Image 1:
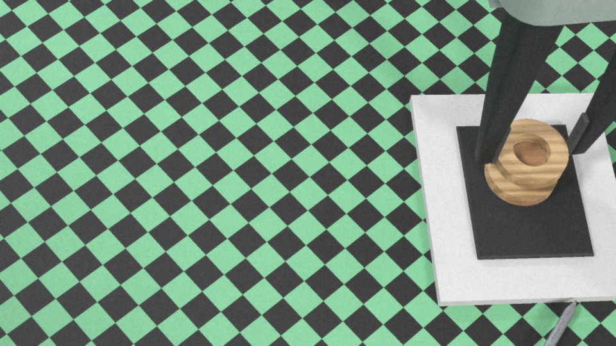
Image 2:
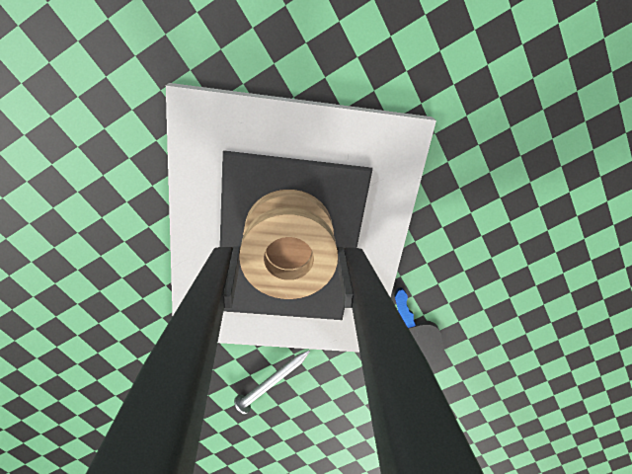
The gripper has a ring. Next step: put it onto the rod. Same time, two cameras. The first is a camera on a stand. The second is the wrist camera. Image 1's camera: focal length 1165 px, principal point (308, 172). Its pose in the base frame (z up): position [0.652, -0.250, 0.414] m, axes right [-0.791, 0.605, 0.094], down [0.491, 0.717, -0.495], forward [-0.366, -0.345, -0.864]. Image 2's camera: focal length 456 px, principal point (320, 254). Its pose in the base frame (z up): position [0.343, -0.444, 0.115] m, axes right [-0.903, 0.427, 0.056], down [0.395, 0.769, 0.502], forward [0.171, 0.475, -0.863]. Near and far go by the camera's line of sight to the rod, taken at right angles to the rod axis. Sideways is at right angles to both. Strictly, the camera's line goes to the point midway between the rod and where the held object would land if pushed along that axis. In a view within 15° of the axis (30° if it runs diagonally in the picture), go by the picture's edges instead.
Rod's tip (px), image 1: (528, 157)
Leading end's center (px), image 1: (528, 157)
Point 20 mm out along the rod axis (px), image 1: (540, 134)
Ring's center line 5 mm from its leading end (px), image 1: (531, 151)
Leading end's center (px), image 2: (289, 249)
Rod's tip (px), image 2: (288, 249)
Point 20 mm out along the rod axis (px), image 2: (288, 281)
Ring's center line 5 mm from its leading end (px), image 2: (288, 257)
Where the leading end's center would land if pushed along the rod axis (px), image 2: (289, 249)
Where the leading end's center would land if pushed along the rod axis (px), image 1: (528, 157)
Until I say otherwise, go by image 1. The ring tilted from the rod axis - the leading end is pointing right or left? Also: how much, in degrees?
0°
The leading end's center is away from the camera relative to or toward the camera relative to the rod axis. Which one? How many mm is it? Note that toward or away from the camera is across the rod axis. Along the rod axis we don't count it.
0 mm
